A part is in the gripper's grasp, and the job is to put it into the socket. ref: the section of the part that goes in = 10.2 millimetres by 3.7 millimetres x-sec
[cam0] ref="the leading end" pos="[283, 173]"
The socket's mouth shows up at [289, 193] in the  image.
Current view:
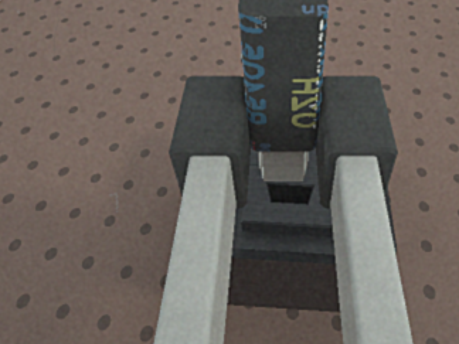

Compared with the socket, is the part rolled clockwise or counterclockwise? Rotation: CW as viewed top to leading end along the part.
Counterclockwise
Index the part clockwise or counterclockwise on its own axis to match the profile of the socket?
Clockwise
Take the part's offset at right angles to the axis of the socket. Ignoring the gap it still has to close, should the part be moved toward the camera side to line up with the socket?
No
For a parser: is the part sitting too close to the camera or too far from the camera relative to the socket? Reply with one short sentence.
It is too close to the camera.
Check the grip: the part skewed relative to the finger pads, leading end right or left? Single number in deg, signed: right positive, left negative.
0
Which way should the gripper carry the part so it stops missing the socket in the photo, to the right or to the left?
It should carry it to the right.
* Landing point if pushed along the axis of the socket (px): [283, 210]
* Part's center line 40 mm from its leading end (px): [283, 28]
